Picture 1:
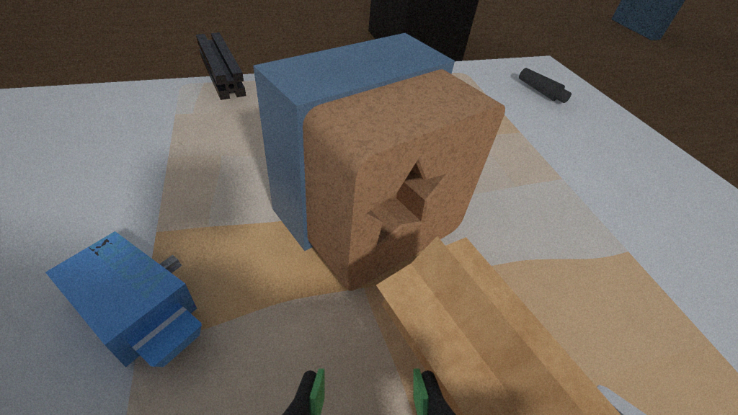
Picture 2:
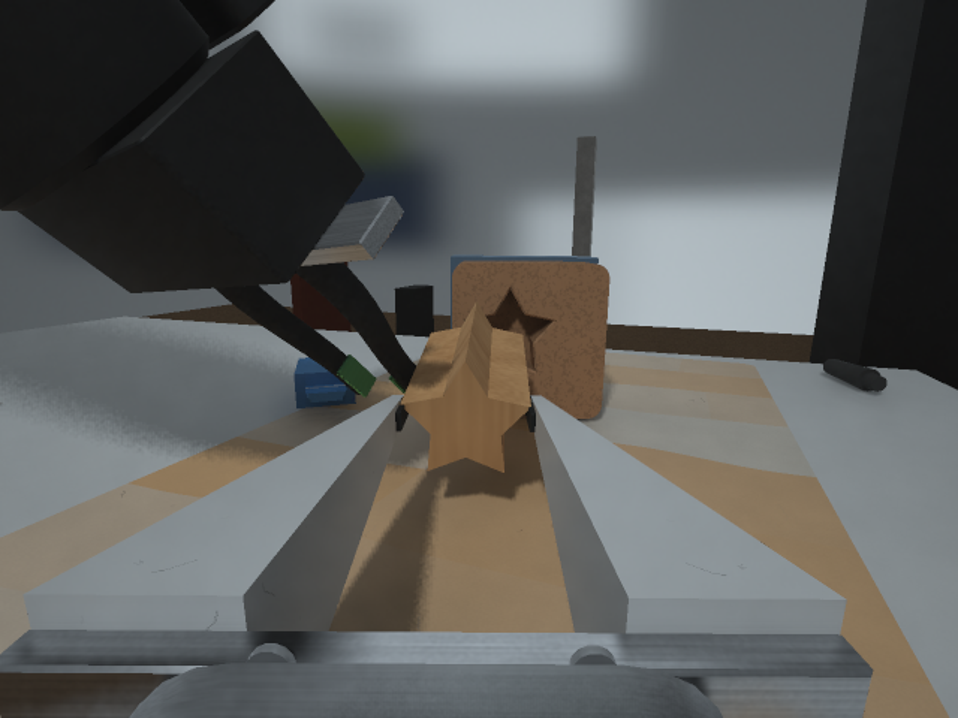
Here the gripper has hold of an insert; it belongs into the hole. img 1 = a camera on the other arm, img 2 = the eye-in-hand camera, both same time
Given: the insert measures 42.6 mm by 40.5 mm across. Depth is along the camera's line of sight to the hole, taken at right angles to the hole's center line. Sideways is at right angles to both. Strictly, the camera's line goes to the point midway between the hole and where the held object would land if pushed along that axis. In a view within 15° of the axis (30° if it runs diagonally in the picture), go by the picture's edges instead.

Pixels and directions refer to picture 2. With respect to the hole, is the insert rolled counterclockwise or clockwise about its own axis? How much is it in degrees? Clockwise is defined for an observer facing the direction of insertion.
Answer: 0.0 degrees

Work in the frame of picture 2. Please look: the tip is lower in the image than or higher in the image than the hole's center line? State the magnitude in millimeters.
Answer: 1.2 mm lower

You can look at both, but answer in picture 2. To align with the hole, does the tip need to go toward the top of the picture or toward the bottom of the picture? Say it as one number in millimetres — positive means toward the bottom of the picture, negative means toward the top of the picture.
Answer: -1.2

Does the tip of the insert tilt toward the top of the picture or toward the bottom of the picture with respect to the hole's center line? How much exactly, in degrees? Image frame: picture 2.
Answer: 7.7 degrees up

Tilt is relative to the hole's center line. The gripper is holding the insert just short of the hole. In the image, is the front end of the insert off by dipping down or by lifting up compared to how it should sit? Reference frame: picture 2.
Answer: up

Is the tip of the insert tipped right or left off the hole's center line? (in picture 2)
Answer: Right
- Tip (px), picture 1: (419, 268)
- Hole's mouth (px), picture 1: (407, 205)
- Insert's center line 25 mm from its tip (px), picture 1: (462, 325)
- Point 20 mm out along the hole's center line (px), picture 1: (439, 235)
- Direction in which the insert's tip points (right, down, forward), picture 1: [-0.54, -0.72, 0.45]
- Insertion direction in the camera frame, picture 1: [-0.60, -0.61, 0.52]
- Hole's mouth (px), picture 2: (509, 335)
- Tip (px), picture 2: (476, 347)
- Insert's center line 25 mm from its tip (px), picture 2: (473, 367)
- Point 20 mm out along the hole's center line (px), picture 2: (512, 342)
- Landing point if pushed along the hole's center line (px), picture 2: (476, 337)
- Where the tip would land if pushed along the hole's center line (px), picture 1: (375, 223)

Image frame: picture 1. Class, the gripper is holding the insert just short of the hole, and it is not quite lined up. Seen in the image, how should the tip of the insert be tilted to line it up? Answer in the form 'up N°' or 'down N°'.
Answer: down 7.0°

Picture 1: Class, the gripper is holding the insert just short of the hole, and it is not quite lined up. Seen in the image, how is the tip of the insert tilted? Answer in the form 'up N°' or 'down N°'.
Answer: up 7.0°
